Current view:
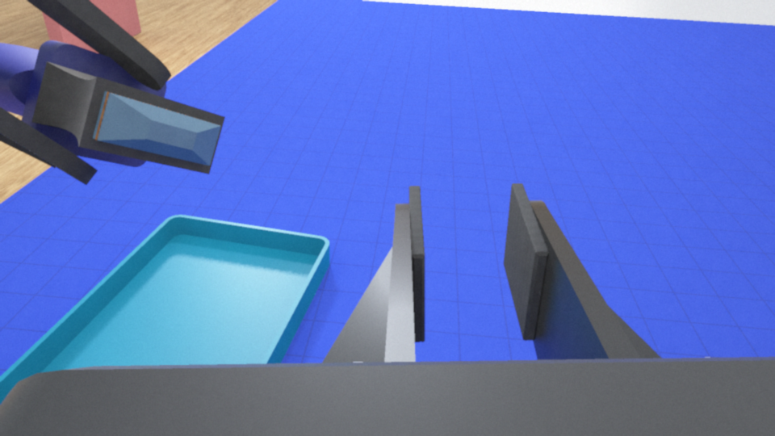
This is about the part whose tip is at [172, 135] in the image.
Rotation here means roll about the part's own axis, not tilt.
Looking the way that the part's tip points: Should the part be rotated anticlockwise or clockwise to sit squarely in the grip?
Anticlockwise
